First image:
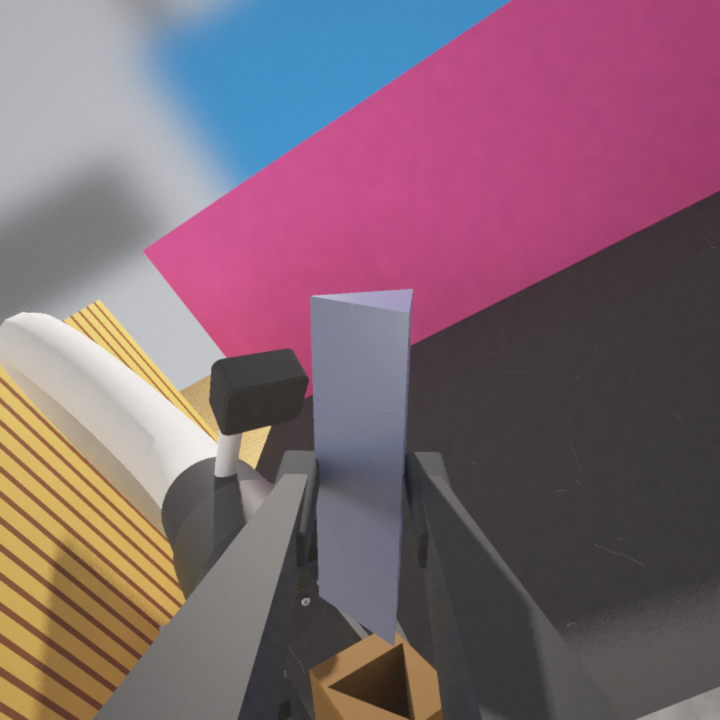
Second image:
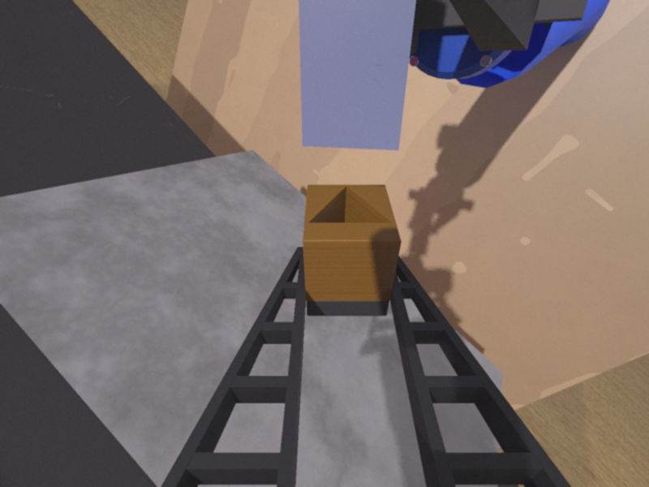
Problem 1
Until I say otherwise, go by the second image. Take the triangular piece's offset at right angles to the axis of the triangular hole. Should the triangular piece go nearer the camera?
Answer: No
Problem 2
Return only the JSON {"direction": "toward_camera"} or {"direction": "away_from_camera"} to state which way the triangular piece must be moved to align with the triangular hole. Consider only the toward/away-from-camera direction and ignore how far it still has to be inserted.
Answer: {"direction": "away_from_camera"}
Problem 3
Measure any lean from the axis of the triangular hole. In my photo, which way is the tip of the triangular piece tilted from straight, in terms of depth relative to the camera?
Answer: Toward the camera
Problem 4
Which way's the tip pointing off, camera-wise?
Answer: Toward the camera.
